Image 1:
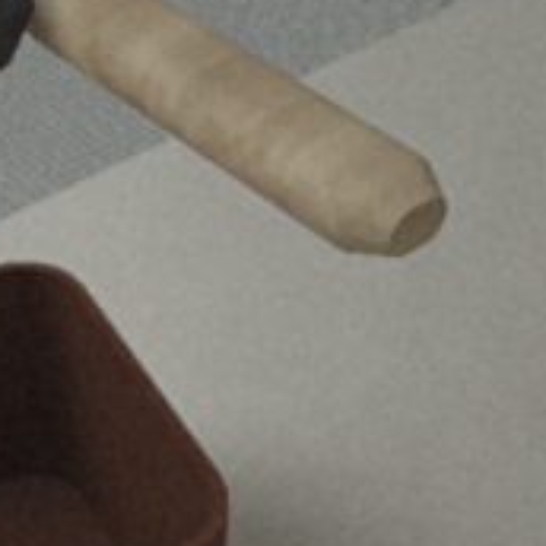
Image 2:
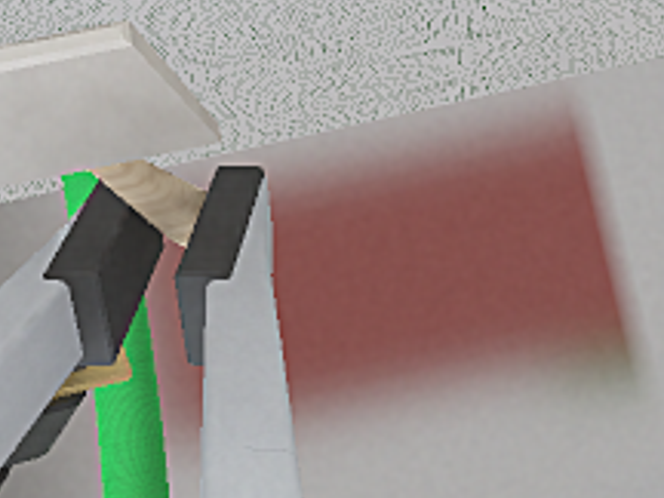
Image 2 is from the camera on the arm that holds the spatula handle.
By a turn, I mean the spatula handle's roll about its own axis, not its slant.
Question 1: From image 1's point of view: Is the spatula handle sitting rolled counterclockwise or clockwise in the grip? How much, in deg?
12° clockwise
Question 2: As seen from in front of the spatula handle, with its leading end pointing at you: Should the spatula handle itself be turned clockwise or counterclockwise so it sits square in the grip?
counterclockwise
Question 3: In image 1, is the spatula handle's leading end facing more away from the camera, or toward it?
toward
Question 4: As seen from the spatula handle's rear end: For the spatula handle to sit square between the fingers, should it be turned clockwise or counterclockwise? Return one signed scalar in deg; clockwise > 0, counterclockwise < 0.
12
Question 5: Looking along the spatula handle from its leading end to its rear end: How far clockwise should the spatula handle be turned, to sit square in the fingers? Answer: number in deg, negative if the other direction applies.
-12
